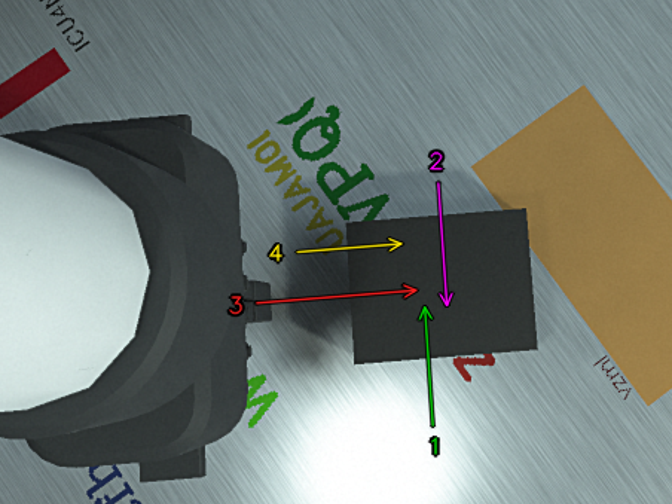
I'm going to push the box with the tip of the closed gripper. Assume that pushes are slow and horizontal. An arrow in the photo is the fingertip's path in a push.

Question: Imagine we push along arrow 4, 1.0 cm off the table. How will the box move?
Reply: It slides, and turns clockwise by about 15° (seen from above).

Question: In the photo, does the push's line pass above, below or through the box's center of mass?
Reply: Above it

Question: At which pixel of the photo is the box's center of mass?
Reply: [443, 287]

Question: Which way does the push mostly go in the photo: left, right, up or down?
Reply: right
